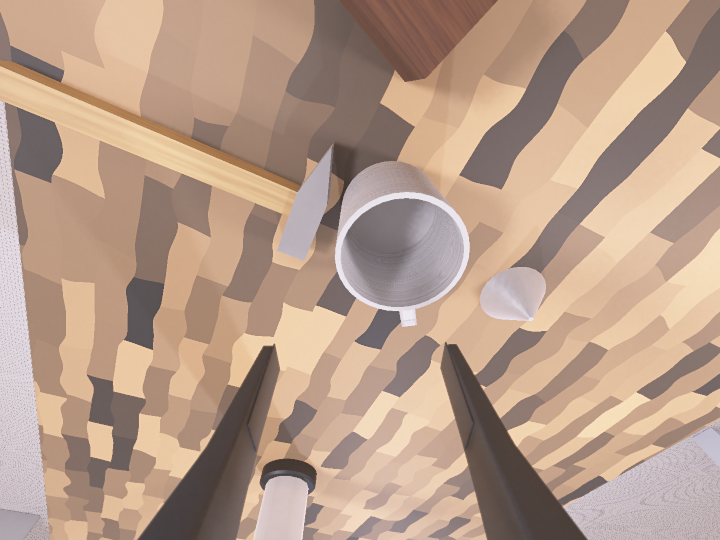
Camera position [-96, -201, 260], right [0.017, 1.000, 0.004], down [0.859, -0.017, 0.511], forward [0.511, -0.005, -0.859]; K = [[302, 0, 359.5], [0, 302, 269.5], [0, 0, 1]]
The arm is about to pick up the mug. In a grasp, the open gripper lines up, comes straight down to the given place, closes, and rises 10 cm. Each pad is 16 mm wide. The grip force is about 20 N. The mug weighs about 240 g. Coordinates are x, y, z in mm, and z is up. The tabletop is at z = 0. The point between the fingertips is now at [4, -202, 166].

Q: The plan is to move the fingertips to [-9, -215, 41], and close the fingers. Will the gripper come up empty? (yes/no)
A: no

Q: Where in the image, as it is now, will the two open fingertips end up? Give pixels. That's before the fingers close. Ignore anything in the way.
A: [295, 222] and [388, 221]

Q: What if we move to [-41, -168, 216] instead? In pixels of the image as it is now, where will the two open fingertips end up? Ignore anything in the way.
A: [350, 382] and [678, 380]

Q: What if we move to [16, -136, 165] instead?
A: [425, 370] and [581, 369]

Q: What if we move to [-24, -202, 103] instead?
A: [295, 237] and [422, 236]

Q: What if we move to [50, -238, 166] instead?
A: [221, 420] and [361, 419]

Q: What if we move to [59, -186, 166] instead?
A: [323, 430] and [458, 429]

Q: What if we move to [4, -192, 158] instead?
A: [302, 344] and [459, 342]

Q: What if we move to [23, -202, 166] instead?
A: [284, 385] and [437, 384]

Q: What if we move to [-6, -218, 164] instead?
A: [237, 336] and [406, 335]
